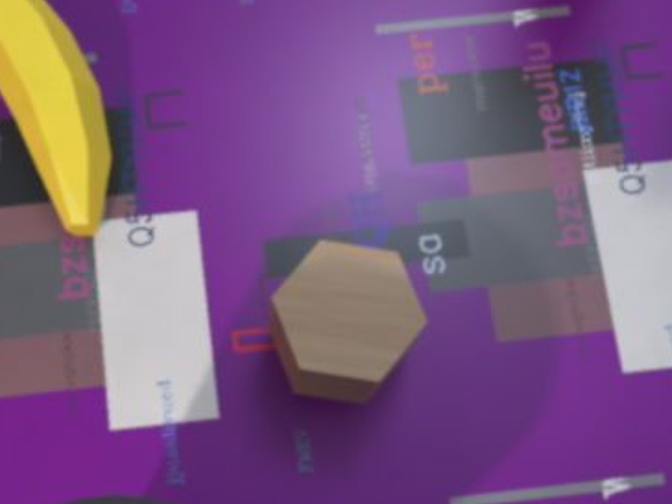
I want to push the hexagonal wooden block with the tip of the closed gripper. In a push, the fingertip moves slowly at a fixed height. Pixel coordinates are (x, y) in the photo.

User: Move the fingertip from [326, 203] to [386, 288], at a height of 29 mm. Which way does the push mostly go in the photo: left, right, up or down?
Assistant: down

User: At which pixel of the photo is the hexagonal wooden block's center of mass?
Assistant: [343, 325]

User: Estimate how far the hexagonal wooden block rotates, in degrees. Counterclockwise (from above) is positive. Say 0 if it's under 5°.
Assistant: -24
